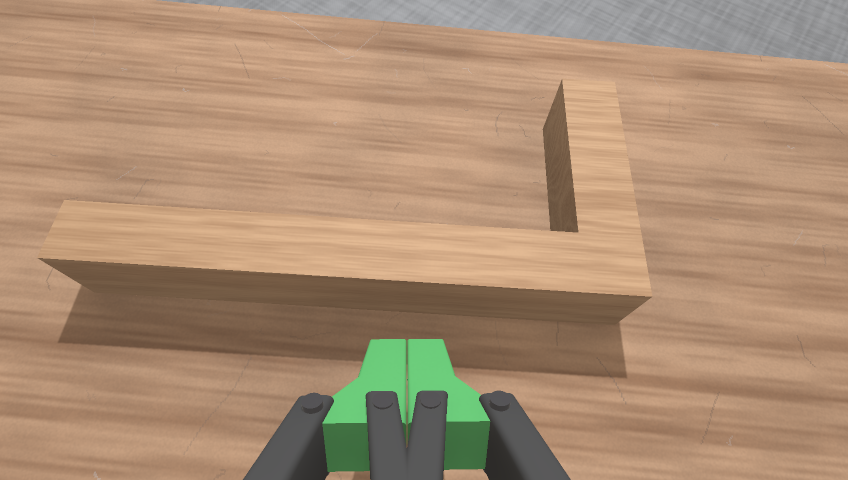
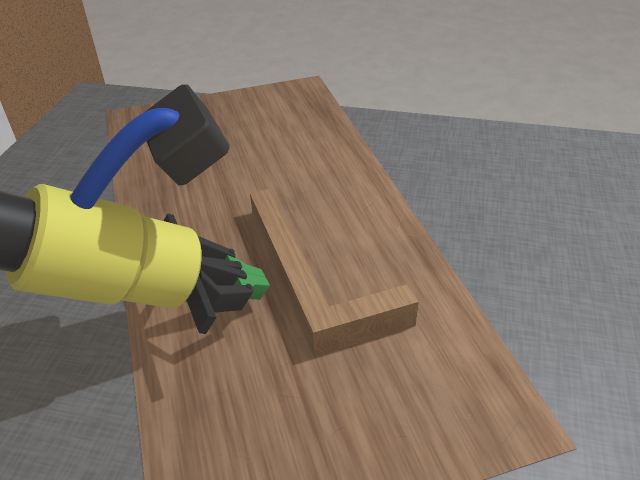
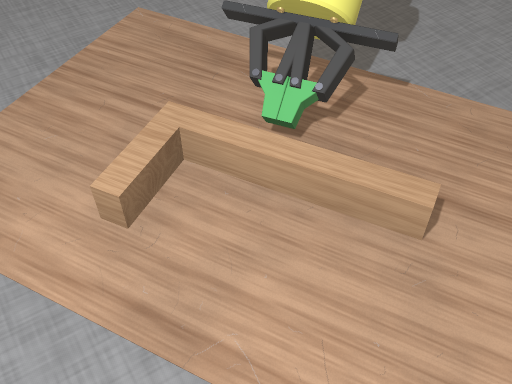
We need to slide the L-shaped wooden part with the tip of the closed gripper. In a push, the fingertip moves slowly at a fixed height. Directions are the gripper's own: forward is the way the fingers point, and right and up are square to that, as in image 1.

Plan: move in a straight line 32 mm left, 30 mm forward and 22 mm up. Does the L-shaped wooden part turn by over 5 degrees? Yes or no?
Yes
